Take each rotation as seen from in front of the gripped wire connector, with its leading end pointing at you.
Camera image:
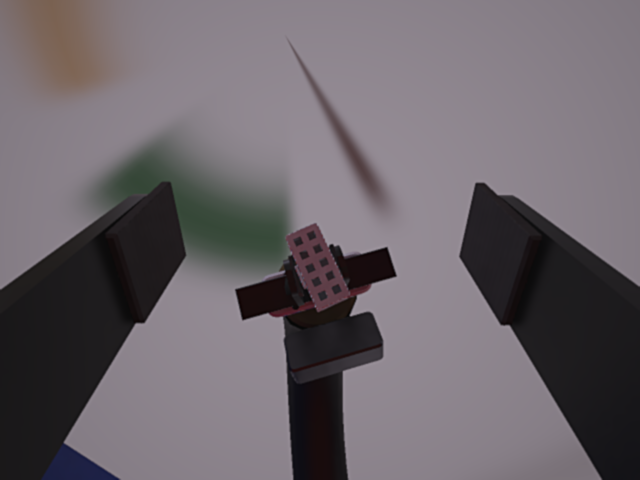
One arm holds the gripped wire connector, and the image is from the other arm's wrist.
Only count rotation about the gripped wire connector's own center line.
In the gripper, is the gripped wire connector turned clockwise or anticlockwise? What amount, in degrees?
anticlockwise, 8.9 deg
